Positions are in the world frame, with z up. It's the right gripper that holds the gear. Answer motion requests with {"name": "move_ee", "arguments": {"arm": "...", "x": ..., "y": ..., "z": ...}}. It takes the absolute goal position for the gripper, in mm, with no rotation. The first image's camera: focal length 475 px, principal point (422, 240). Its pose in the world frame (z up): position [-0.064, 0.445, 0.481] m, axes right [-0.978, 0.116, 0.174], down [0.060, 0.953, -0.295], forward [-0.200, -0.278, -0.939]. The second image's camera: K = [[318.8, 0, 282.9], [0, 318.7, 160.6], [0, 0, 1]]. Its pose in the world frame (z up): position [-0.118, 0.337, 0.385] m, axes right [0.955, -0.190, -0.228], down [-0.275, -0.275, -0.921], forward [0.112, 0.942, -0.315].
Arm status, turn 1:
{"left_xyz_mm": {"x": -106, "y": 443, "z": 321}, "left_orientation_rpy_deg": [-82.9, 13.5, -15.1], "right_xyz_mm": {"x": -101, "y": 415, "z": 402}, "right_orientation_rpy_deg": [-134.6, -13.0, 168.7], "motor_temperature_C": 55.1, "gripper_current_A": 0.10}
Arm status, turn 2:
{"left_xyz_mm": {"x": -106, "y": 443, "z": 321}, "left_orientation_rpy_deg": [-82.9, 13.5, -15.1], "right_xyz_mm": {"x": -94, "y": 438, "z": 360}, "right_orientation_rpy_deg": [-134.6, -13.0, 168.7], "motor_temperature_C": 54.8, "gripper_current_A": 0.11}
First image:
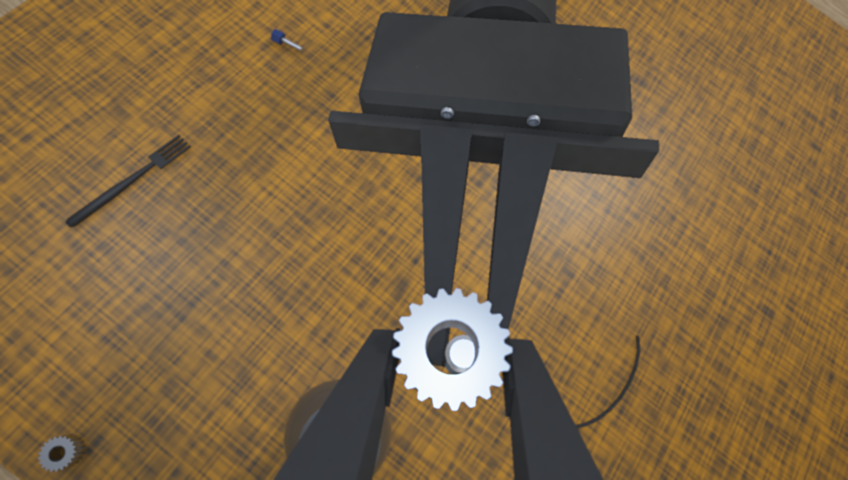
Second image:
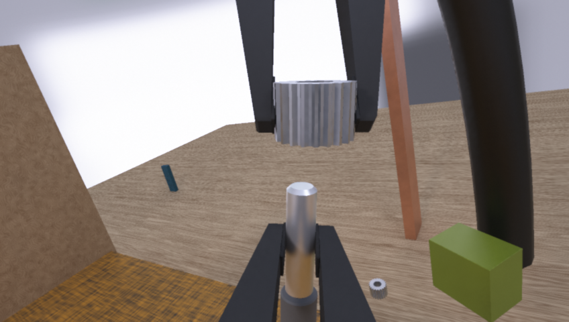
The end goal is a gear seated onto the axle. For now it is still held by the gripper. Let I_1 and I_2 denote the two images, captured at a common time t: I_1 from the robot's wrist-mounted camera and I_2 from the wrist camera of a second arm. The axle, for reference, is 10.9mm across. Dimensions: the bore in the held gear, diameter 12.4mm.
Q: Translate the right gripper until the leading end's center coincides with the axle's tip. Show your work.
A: Now at {"x": -94, "y": 438, "z": 360}
Move by {"x": -8, "y": 0, "z": -16}
x: -94 - 8 = -102
y: 438 + 0 = 438
z: 360 - 16 = 344
=> {"name": "move_ee", "arguments": {"arm": "right", "x": -102, "y": 438, "z": 344}}
